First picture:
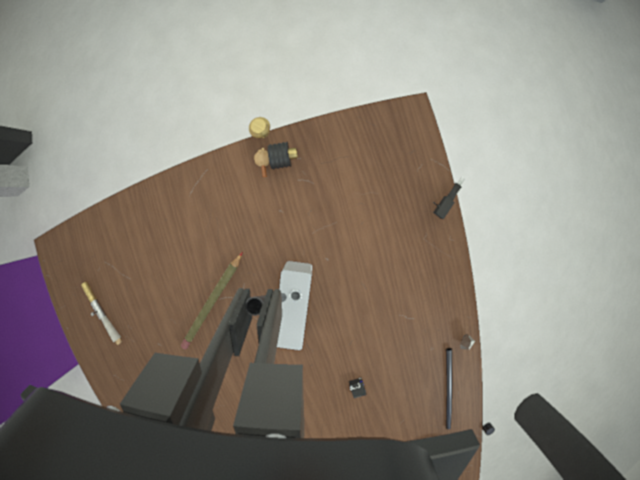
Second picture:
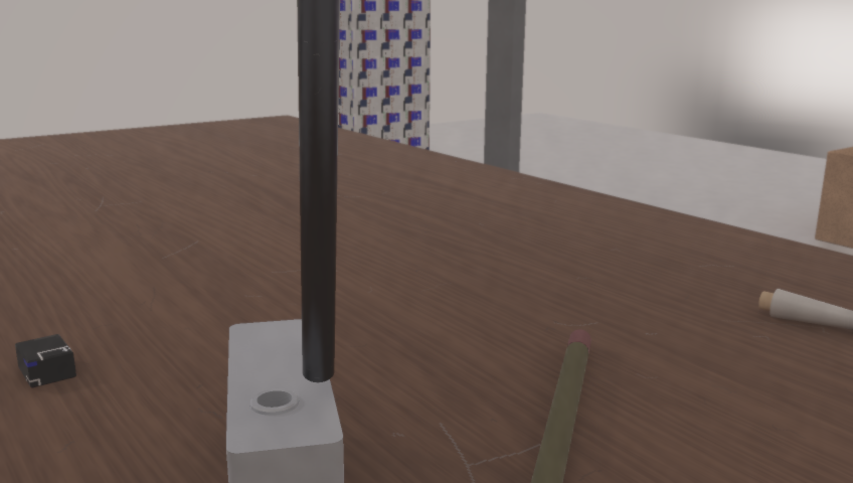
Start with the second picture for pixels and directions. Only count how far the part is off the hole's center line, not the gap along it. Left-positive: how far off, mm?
-10.8 mm
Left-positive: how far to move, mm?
10.8 mm
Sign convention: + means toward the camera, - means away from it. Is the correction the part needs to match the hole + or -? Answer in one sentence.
The correction is +.
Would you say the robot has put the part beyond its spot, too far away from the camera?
Yes
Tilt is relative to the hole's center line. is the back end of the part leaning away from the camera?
no
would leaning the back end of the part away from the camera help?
yes
